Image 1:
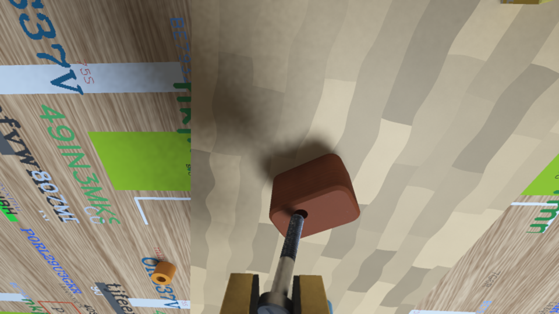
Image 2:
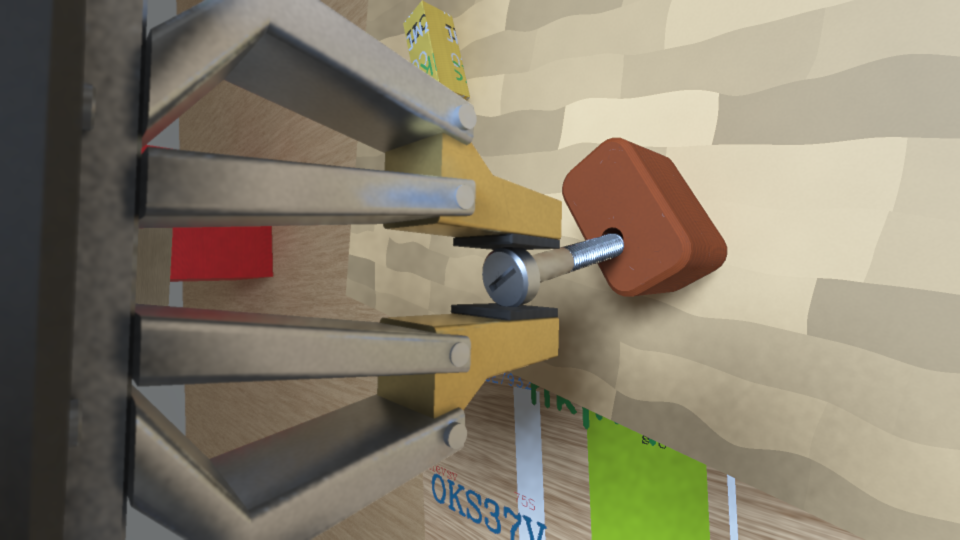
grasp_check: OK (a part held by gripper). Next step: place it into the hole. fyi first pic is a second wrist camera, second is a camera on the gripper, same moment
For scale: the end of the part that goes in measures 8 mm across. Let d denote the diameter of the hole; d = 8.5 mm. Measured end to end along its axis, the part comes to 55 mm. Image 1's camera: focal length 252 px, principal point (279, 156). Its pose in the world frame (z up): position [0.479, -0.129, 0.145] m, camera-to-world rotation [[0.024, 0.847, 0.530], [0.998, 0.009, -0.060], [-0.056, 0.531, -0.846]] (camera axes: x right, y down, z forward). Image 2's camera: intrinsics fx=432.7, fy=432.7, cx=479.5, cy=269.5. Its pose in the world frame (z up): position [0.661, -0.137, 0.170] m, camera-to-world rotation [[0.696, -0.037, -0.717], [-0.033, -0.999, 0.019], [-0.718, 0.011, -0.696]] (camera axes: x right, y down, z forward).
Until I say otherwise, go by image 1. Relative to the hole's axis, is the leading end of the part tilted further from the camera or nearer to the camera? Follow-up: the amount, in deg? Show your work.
If it were straight, the part would be seen about 46° from end-on
It's seen about 46° from end-on
Its back end leans 46 - 46 = 0°
Answer: 0°
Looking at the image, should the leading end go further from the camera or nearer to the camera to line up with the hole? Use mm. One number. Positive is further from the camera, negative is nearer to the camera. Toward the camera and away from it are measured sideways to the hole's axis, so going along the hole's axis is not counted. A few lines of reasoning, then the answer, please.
Image 1: leading end at (297, 218), hole at (300, 214)
Image 2: leading end at (613, 245), hole at (611, 239)
Let g be the gap along the axis, d the offset away from image 1's camera, and s the offset to the right in image 1
s ≈ -2.0 mm
In image 1 it looks 2.4 mm out along the axis: 0.71 g + 0.71 d + 0.01 s = 2.4
In image 2 it looks -0.8 mm out along the axis: 0.49 g - 0.86 d + 0.16 s = -0.8
Solving: g = 1.8 mm, d = 1.6 mm
Answer: -1.6
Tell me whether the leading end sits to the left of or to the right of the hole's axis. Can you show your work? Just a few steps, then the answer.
Leading end at (297, 218), hole at (300, 214)
Gap along the axis ≈ 1.9 mm
Pushed straight in, it lands at (297, 216)
Its miss has a component of 3.5 px to the left
Scale that way ≈ 1.69 px/mm
Offset = 3.5 / 1.69 = 2.1 mm
Answer: left
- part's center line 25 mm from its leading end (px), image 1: (288, 253)
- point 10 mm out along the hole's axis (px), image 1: (301, 227)
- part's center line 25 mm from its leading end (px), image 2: (571, 258)
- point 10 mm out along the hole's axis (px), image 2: (596, 238)
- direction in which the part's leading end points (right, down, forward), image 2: [0.71, -0.19, 0.68]
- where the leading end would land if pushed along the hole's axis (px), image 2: (616, 245)
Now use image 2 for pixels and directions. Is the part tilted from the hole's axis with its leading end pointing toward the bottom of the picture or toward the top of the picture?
up
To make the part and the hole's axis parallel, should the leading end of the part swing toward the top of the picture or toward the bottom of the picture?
down
